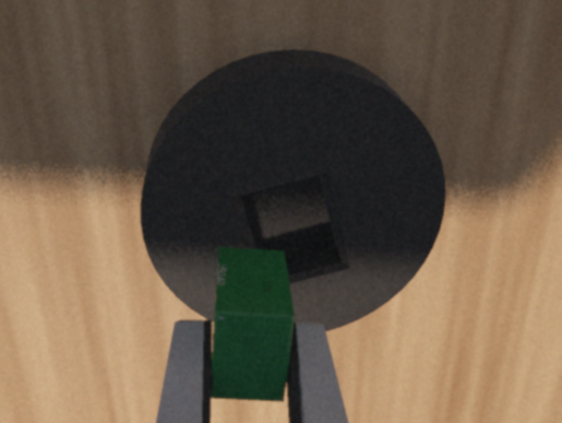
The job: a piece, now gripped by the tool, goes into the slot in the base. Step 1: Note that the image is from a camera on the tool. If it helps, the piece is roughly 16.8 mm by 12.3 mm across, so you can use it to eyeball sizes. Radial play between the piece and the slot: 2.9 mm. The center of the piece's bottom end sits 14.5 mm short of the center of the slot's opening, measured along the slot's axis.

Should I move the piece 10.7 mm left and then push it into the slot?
No. That move goes the wrong way. Tilt the piece's rear end 6° away from the camera, pivoting on its leading end. Roll it 19° counterclockwise, as seen from its rear end. Shift the piece 10.7 mm right. Then guide it straight in.
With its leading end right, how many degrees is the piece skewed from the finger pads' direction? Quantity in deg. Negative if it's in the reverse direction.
3
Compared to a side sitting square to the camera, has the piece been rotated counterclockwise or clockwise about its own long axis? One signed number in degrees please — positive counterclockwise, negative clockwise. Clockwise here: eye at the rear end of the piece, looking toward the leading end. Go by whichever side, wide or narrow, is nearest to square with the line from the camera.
-6
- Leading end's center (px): (248, 287)
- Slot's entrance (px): (292, 233)
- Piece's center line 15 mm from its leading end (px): (249, 332)
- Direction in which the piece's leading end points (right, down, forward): [-0.02, -0.36, 0.93]
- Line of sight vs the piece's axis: 30°
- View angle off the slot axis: 32°
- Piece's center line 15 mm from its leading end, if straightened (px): (253, 339)
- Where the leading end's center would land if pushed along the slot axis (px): (243, 246)
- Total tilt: 6°
